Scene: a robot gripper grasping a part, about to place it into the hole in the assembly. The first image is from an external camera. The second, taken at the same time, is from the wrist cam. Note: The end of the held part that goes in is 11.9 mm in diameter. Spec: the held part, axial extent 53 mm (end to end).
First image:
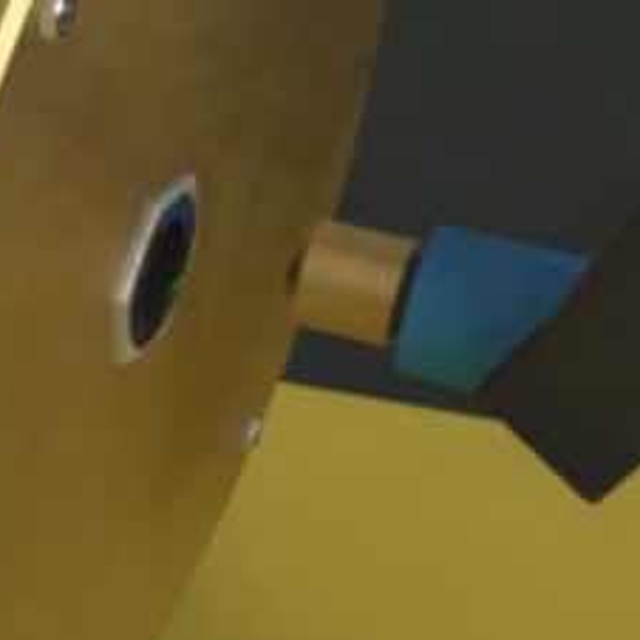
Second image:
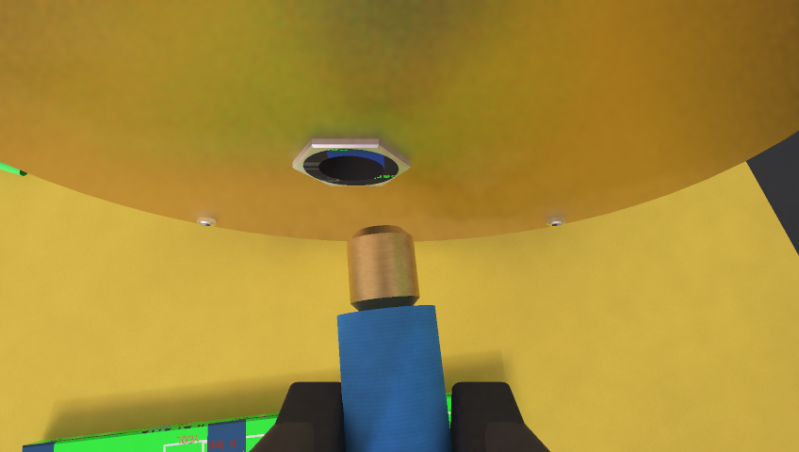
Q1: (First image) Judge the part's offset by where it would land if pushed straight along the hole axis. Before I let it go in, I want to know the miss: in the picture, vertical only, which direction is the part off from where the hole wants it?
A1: Up

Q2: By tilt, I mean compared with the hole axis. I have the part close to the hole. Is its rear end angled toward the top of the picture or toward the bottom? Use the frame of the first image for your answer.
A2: Top

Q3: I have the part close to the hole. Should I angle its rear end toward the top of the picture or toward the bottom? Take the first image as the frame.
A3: Bottom

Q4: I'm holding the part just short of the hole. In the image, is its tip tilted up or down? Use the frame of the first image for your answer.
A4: Down

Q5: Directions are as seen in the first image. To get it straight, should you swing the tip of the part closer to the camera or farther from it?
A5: farther

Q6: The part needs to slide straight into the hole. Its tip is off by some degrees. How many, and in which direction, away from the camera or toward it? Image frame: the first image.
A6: 5 degrees, toward the camera.

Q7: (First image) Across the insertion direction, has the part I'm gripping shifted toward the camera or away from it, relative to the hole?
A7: It has shifted away from the camera.

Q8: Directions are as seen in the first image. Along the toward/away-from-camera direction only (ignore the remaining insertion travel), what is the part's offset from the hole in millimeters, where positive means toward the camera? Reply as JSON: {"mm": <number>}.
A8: {"mm": -4.1}
